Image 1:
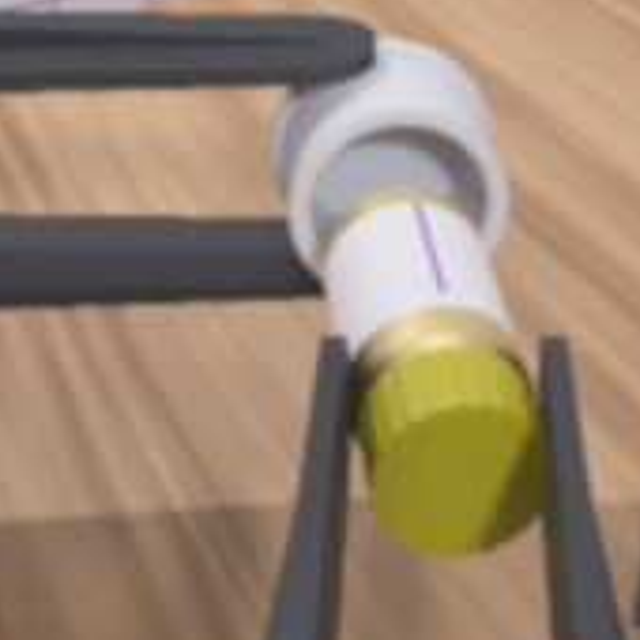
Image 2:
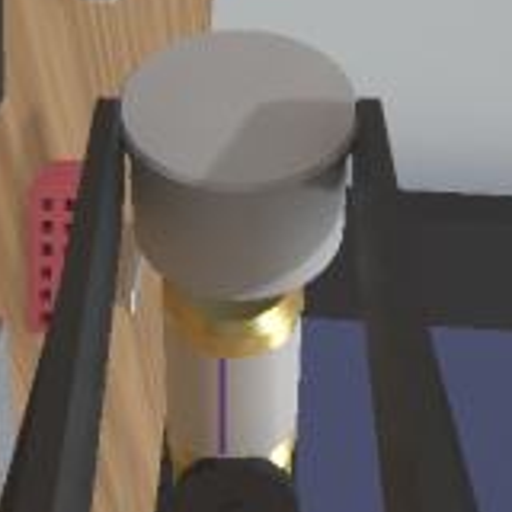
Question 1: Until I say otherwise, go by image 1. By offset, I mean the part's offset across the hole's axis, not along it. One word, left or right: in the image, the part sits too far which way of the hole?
left

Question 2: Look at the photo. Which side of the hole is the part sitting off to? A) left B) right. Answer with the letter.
A
